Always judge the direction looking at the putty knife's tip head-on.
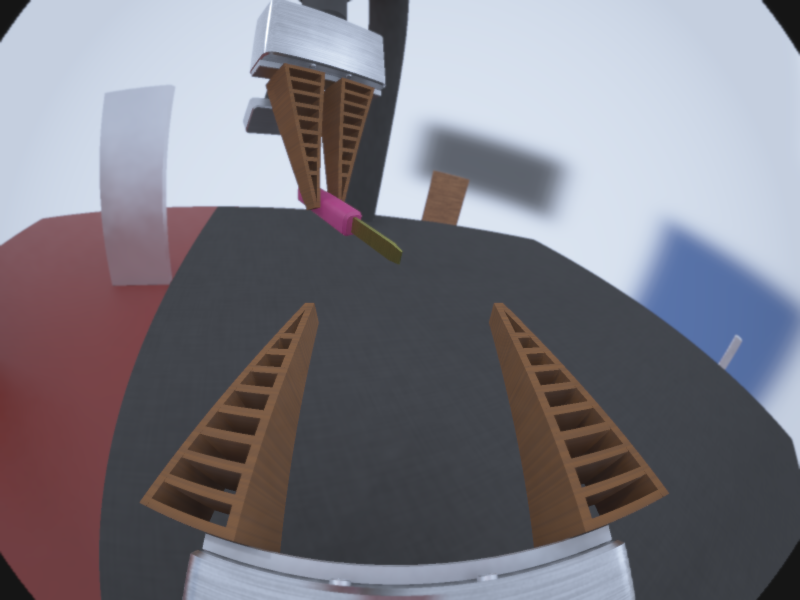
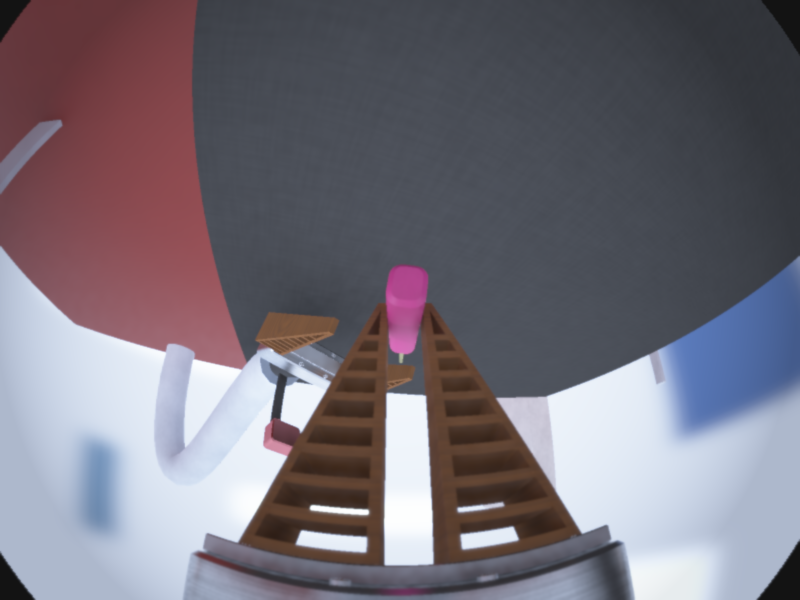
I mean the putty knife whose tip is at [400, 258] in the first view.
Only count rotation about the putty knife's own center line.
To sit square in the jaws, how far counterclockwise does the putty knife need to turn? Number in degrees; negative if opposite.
-8
